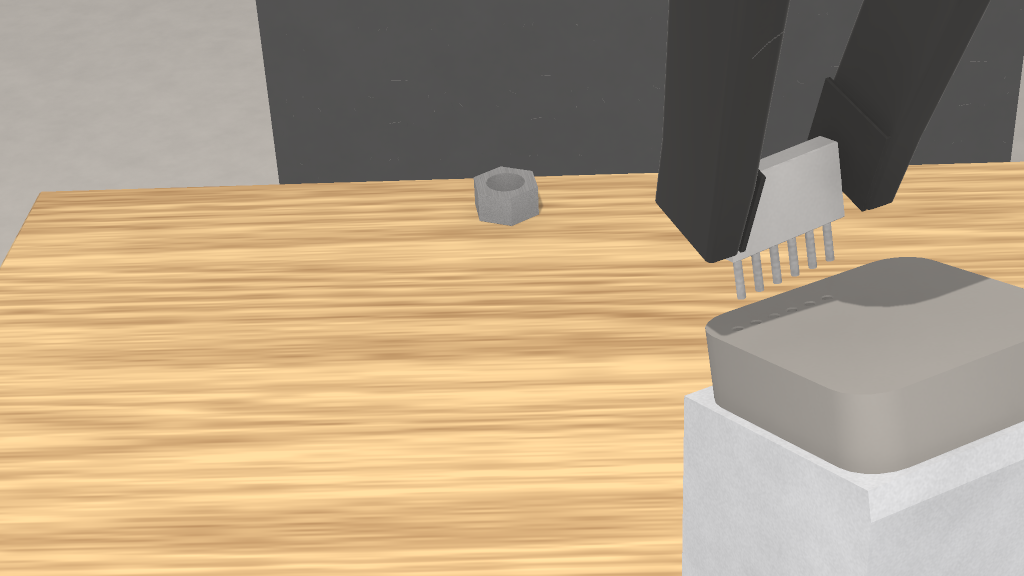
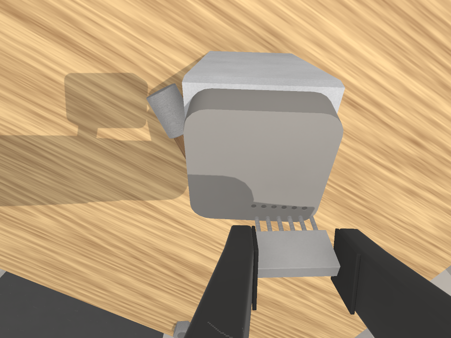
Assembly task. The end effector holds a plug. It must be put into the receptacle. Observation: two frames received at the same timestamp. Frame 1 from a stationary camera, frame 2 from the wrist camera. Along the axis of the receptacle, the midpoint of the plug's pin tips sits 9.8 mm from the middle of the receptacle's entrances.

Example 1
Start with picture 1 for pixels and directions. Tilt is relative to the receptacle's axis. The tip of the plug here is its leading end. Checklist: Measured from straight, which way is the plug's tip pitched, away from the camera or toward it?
The tip is pitched 6° away from the camera.

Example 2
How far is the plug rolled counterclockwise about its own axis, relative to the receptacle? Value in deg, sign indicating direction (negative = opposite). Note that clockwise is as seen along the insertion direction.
1

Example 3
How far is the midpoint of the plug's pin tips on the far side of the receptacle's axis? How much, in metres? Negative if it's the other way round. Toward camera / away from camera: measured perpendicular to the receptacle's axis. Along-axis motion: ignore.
-0.0039
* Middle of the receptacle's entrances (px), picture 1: (782, 312)
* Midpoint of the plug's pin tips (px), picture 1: (786, 278)
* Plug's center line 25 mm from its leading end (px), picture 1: (775, 178)
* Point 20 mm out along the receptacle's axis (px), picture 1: (773, 231)
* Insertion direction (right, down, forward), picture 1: [0.16, 0.93, 0.32]
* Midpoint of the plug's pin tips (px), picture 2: (283, 217)
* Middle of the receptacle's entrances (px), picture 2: (279, 207)
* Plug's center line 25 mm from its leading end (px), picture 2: (295, 263)
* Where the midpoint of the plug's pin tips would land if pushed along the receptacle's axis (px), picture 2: (281, 201)
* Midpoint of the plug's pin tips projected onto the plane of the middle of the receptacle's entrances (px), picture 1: (790, 317)
